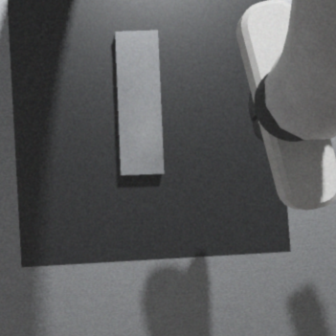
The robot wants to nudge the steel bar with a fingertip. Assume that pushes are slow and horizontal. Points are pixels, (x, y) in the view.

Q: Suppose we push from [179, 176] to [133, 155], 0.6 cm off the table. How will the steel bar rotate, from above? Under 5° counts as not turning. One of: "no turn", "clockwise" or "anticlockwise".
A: clockwise
